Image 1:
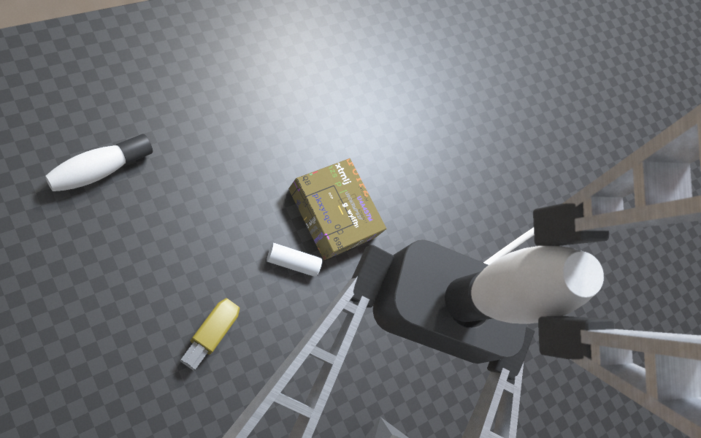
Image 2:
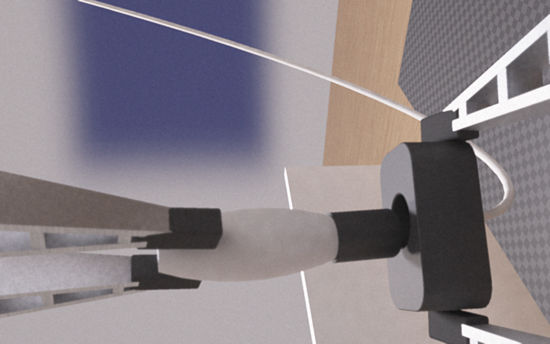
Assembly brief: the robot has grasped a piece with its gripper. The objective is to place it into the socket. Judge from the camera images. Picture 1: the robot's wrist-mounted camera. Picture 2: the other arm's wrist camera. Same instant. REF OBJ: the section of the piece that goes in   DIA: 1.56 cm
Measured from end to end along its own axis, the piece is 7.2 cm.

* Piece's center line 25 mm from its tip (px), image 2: (316, 238)

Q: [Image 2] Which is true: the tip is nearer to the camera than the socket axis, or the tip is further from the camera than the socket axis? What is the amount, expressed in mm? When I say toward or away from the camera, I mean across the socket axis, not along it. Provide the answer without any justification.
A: 1.1 mm nearer

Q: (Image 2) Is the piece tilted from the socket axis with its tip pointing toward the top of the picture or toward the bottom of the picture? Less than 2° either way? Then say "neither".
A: Up

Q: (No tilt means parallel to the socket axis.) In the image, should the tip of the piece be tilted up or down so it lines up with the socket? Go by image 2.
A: down
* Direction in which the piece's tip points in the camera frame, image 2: [0.97, -0.05, 0.25]
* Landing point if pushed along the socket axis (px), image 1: (459, 301)
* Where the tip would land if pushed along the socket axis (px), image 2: (401, 232)
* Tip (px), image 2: (391, 232)
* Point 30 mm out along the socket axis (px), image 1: (516, 285)
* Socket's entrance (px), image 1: (469, 303)

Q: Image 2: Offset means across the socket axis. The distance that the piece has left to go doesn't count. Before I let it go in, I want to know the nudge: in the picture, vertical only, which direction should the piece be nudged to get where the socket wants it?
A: Up

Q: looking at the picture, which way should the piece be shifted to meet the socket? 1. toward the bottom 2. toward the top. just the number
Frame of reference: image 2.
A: 2
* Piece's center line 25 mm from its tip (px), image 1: (497, 292)
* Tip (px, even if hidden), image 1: (464, 299)

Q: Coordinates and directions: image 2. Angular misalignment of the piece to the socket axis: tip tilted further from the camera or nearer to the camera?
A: Further

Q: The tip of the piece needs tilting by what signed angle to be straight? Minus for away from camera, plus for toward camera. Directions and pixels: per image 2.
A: +7.5°
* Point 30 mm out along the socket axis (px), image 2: (307, 223)
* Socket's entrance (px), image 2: (400, 220)

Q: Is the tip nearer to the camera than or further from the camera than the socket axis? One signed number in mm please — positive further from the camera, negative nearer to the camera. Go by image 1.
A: -3.4
